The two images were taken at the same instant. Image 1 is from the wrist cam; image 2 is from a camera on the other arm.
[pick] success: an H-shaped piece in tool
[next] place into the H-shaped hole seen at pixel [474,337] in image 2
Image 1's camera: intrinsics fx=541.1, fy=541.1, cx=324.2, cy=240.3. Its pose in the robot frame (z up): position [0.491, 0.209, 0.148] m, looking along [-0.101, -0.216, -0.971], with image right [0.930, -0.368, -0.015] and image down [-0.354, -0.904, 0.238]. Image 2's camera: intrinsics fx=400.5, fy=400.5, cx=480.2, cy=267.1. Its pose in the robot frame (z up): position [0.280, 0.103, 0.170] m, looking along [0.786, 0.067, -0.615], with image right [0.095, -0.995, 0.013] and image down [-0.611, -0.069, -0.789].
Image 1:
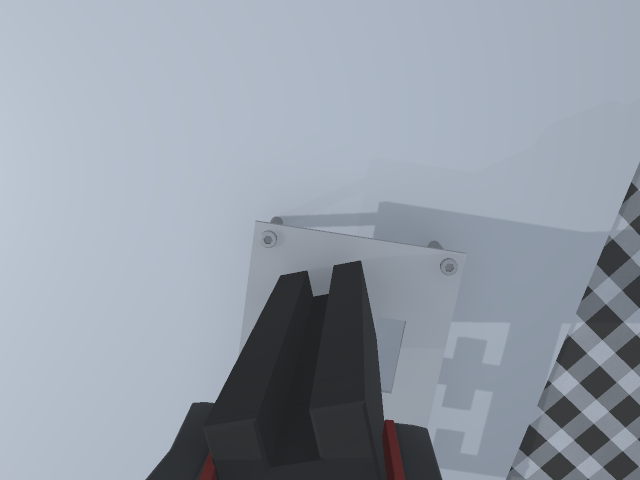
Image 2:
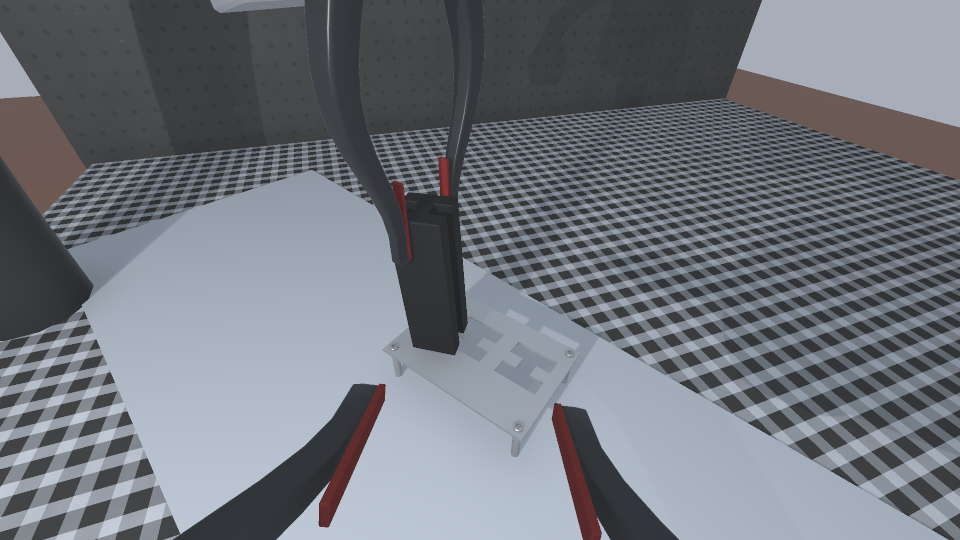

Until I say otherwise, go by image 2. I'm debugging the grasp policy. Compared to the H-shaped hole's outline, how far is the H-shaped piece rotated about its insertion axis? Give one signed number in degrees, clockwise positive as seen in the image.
-21°

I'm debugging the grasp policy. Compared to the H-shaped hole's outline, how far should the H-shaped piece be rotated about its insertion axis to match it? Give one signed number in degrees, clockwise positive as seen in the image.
21°

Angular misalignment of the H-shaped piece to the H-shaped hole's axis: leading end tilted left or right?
right

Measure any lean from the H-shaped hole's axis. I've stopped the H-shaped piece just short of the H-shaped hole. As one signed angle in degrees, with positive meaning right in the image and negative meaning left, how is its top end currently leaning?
-3°

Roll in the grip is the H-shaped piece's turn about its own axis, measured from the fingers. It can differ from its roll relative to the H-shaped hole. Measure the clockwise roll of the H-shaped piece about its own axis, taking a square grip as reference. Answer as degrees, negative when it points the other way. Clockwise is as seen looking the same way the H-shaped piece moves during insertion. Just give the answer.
-18

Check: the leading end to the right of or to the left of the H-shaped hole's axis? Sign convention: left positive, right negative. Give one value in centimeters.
2.26

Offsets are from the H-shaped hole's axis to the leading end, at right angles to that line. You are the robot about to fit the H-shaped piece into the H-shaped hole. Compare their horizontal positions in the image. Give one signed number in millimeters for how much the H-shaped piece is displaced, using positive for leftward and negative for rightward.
+22.6 mm

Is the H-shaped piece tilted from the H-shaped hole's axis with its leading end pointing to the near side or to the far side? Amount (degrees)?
1° to the far side
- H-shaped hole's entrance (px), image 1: (359, 352)
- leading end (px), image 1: (328, 305)
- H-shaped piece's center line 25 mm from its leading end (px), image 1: (324, 331)
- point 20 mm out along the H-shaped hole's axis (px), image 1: (361, 378)
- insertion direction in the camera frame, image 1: [0.01, -0.24, 0.97]
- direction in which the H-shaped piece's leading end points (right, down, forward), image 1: [0.06, -0.21, 0.98]
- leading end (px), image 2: (441, 335)
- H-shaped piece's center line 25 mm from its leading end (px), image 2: (437, 309)
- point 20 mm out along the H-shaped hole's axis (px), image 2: (474, 317)
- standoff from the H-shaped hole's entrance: 0.34 cm
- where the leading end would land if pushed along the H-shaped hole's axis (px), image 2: (441, 338)
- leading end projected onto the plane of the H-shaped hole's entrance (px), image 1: (329, 302)

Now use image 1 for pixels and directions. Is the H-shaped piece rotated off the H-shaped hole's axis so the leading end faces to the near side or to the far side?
far side

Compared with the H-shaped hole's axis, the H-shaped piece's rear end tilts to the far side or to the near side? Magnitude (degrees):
2° to the near side
